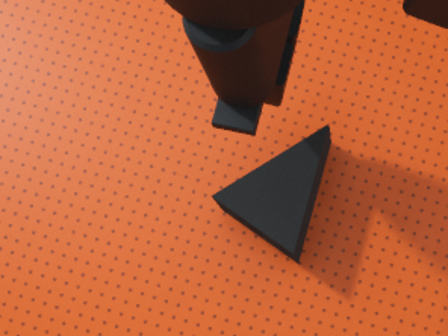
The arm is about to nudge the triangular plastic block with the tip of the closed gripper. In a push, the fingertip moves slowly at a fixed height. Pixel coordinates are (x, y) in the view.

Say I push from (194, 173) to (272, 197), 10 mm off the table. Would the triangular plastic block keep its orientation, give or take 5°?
No.
